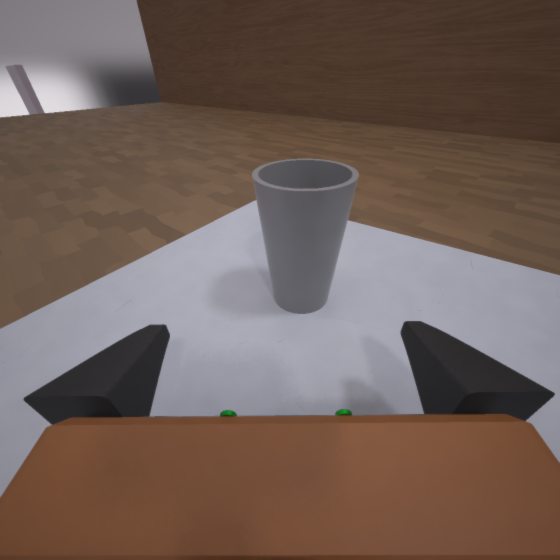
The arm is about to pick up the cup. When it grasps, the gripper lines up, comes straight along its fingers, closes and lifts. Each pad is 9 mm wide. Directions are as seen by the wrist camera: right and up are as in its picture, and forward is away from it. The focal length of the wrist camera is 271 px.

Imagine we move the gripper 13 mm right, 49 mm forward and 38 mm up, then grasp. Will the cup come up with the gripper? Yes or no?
No
